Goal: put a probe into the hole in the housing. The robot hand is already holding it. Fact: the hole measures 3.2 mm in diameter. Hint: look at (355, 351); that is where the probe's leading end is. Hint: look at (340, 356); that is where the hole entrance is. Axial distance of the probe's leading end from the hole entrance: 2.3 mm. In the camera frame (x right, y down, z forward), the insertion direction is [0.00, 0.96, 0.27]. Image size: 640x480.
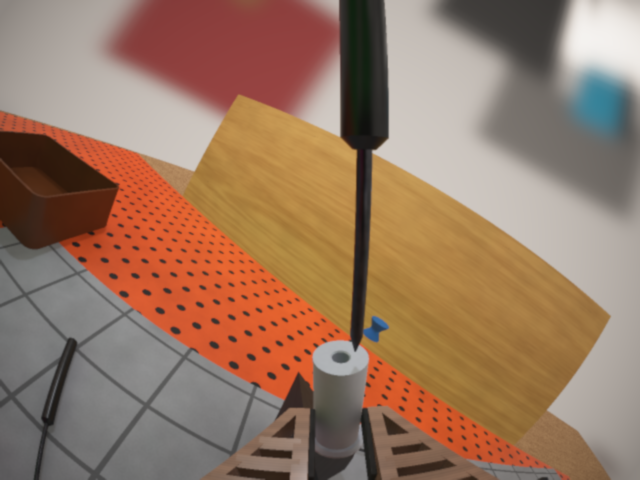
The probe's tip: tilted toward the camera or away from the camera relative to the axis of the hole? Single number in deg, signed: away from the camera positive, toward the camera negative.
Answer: 0

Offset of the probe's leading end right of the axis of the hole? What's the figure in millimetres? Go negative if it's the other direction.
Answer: 2.4

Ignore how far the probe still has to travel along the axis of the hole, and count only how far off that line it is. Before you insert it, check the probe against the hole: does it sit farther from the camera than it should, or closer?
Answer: Closer

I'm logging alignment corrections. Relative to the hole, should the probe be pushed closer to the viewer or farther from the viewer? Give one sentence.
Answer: It should be pushed farther from the viewer.

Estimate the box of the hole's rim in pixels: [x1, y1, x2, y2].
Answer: [331, 351, 349, 362]

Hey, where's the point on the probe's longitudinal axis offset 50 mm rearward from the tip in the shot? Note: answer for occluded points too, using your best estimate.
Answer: (362, 29)

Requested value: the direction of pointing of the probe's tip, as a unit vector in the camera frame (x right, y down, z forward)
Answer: [0.00, 0.96, 0.27]

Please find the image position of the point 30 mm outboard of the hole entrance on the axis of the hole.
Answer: (346, 181)

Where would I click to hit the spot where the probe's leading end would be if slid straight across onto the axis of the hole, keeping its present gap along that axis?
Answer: (341, 346)

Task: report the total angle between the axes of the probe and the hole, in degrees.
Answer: 0°
